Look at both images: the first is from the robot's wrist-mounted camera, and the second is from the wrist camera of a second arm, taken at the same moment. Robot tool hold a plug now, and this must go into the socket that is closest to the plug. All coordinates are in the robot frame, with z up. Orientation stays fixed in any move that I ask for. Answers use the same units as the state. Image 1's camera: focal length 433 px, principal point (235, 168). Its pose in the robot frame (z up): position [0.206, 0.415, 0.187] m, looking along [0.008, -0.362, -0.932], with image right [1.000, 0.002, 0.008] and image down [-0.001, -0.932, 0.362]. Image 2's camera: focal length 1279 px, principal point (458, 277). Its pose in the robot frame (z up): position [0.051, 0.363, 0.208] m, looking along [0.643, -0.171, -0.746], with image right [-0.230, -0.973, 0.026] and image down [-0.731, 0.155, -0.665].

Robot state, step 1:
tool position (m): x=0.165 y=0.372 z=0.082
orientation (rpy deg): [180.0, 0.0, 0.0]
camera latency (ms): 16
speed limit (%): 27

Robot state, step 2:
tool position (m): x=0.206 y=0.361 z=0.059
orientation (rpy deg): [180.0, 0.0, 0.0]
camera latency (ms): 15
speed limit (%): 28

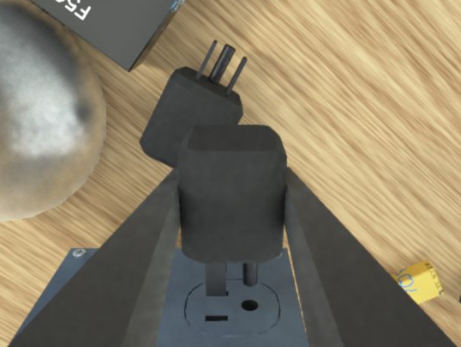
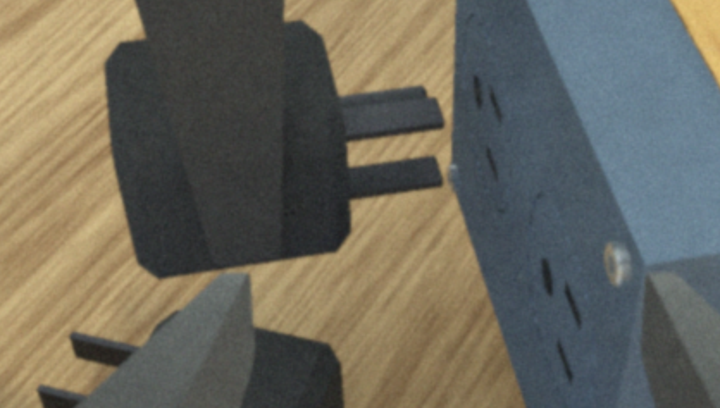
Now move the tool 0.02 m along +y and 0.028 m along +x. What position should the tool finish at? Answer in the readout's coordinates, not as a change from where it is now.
x=0.234 y=0.381 z=0.059
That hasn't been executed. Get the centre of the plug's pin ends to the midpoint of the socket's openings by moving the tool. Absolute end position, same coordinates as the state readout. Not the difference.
x=0.206 y=0.352 z=0.059
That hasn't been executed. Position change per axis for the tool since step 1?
x=0.041 y=-0.011 z=-0.023
